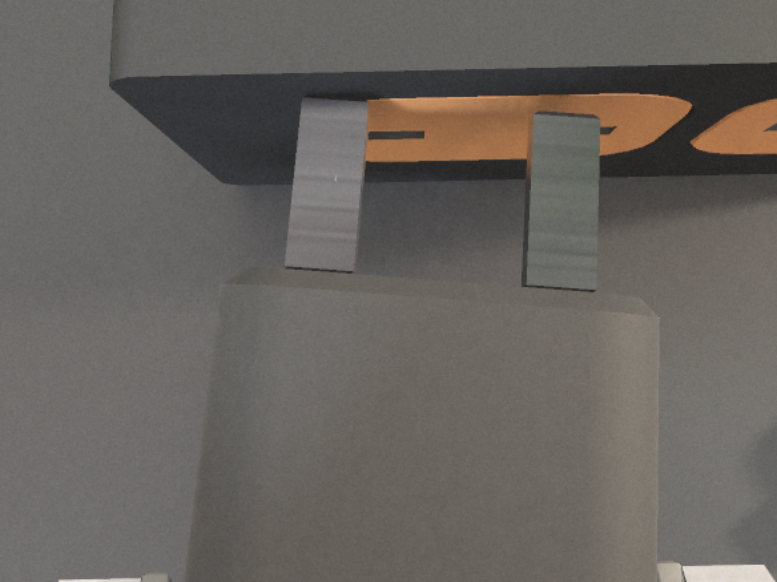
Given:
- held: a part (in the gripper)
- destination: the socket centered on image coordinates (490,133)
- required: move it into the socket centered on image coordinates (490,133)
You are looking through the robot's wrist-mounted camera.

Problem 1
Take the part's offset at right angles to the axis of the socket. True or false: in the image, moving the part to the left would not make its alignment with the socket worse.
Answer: False
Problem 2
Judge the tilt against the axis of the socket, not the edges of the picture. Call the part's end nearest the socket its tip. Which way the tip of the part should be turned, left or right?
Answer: It should be turned to the left.
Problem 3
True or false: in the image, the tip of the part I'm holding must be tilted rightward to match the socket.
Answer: False
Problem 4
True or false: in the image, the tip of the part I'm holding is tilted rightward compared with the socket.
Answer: True
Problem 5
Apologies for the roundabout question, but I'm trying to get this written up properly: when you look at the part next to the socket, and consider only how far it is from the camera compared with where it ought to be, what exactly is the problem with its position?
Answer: It's too close to the camera
